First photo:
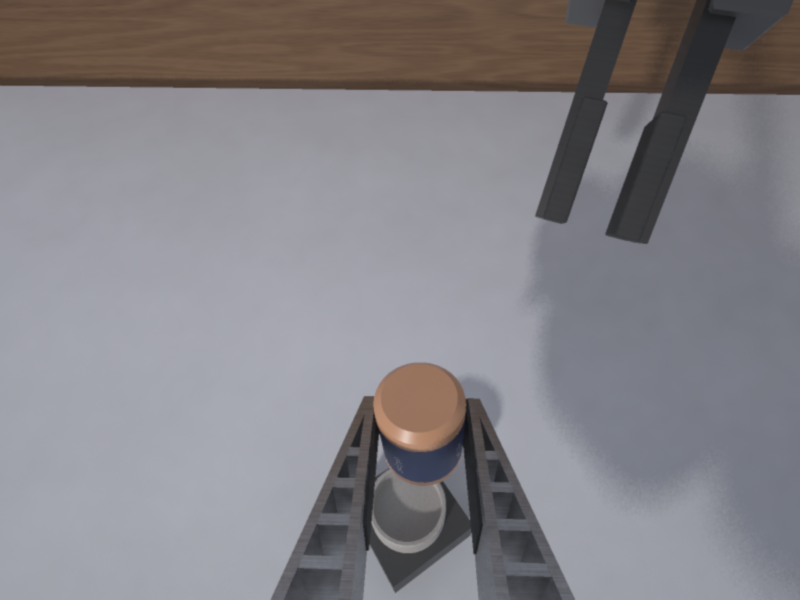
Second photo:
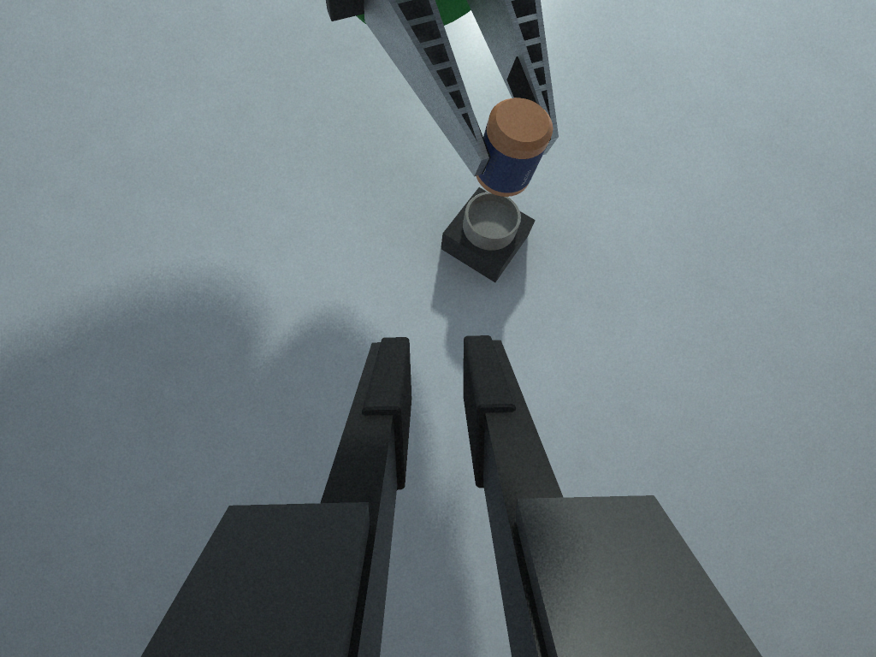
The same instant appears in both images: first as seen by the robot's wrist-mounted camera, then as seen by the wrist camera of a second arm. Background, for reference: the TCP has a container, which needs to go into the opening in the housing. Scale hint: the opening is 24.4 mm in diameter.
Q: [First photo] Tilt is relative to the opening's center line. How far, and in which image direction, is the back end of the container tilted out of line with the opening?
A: 2.0° to the left

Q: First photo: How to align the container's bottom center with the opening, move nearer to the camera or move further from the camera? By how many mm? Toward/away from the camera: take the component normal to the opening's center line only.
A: 5 mm nearer

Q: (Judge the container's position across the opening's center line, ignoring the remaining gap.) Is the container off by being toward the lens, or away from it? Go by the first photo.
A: Away from the lens, 5 mm.

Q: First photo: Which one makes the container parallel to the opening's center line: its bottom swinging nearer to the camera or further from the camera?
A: further

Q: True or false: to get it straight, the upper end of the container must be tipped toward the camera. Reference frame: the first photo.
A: True

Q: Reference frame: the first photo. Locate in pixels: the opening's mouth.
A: [407, 503]

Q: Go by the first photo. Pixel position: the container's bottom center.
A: [423, 448]

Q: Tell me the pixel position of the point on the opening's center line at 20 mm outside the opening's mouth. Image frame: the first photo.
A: [405, 484]

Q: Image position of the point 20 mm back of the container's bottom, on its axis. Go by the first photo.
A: [420, 416]

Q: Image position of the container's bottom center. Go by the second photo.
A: [501, 175]

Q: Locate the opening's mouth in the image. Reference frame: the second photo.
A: [493, 214]

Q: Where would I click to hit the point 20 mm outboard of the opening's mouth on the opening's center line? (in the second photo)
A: [500, 189]

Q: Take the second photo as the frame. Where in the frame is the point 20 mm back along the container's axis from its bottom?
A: [514, 140]

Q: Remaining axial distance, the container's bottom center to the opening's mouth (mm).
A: 37 mm

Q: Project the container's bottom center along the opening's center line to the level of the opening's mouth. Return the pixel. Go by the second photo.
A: [487, 226]

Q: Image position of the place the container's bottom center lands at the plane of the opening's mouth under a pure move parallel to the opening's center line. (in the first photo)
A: [422, 488]

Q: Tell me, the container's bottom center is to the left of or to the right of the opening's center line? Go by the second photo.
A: left

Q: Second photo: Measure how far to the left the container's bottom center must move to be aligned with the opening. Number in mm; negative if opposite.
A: -1
